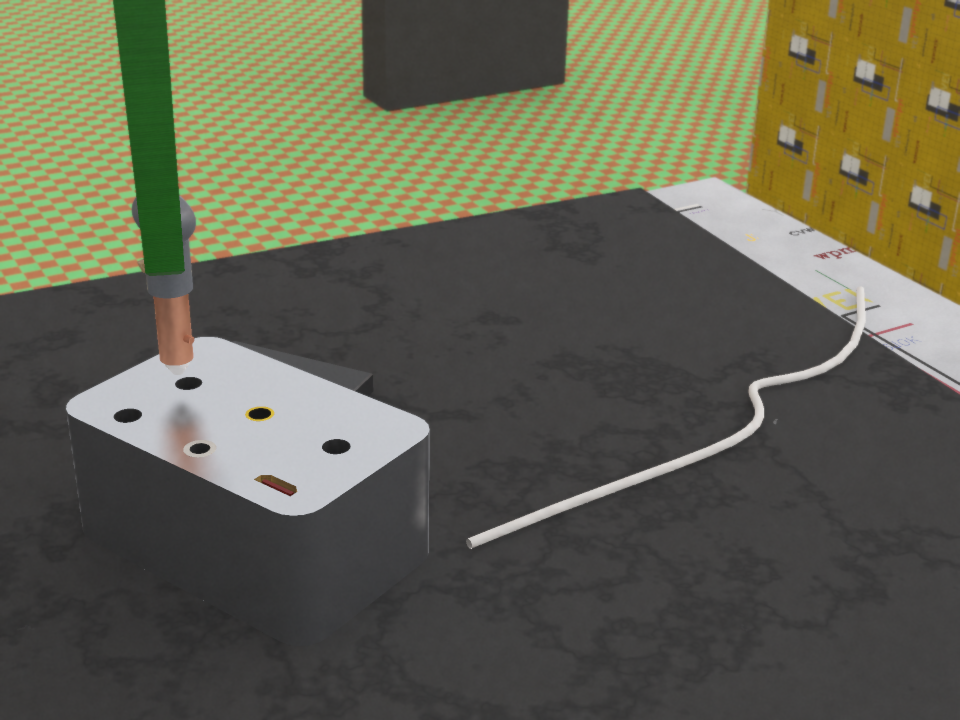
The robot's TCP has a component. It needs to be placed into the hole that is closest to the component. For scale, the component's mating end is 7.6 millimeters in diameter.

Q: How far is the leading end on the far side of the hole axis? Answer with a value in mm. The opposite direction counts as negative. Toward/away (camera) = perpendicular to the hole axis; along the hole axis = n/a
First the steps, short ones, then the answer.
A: Leading end at [178, 372], hole at [188, 383]
Gap along the axis ≈ 6.1 mm
Pushed straight in, it lands at [179, 389]
Its miss has a component of 5.1 px closer to the camera
Scale that way ≈ 1.51 px/mm
Offset = 5.1 / 1.51 = 3.4 mm
So: -3.4
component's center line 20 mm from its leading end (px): [172, 316]
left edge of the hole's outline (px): [174, 384]
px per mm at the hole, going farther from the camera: 1.5
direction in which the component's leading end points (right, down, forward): [-0.02, 0.88, 0.48]
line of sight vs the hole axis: 61 degrees
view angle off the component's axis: 61 degrees
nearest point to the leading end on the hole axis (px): [187, 366]
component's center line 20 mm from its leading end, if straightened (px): [172, 316]
